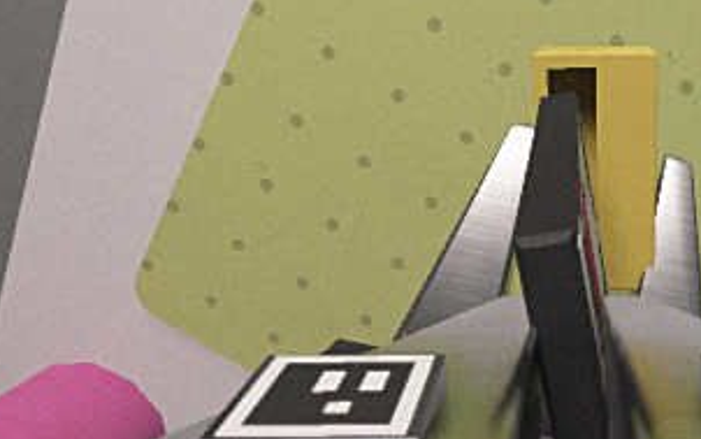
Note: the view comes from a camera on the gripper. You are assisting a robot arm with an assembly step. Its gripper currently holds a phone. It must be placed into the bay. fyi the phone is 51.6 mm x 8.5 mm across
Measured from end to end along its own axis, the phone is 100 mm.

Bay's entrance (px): (573,177)
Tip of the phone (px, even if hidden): (575,195)
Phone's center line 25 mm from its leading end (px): (575,228)
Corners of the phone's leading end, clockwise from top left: (546,100), (571,96), (602,281), (579,285)
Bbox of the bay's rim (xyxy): [546, 67, 598, 277]
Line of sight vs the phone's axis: 17°

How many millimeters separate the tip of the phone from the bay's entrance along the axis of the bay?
Can't tell exactly from nearly end-on: probably 0 to 15 mm. A look from the side would settle it.
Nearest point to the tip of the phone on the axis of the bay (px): (571,185)
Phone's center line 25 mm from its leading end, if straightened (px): (571,221)
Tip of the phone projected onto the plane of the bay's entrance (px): (576,186)

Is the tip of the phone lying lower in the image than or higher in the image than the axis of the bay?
Lower

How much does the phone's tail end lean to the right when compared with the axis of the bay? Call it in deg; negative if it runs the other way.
+2

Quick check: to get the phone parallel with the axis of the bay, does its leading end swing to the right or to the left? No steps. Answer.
Right

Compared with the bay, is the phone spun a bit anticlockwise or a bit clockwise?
anticlockwise

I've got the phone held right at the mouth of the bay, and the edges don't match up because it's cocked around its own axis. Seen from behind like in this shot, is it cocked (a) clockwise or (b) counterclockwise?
b

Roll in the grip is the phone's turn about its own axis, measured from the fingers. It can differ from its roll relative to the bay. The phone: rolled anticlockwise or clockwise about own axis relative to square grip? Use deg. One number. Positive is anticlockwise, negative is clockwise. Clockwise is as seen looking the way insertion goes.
+9

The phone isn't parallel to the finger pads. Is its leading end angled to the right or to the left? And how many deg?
0°

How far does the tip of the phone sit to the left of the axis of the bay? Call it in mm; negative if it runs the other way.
-0.9

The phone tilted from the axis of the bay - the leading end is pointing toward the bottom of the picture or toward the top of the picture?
Up

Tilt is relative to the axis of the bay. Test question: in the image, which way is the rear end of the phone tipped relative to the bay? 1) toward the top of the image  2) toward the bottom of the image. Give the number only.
2
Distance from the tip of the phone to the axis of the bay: 2.6 mm
